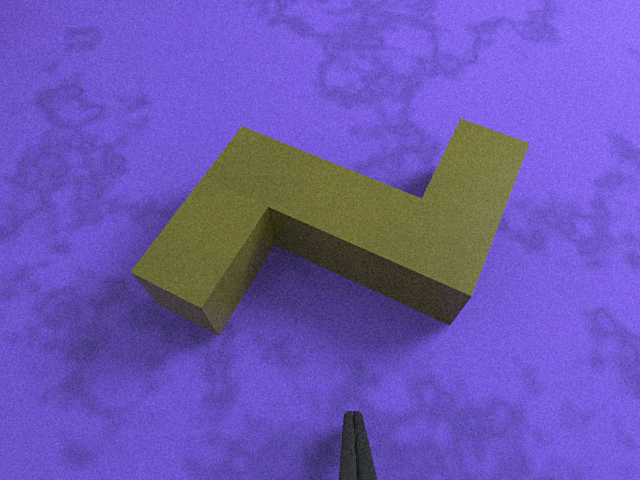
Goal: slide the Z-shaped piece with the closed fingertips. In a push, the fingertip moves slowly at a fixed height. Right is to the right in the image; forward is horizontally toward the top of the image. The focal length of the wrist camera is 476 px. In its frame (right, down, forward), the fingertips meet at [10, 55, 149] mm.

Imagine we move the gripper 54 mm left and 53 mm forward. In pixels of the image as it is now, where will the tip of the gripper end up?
[199, 263]

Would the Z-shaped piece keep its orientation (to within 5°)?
No

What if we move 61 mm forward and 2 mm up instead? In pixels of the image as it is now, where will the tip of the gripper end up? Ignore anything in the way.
[347, 240]

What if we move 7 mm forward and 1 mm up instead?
[351, 391]
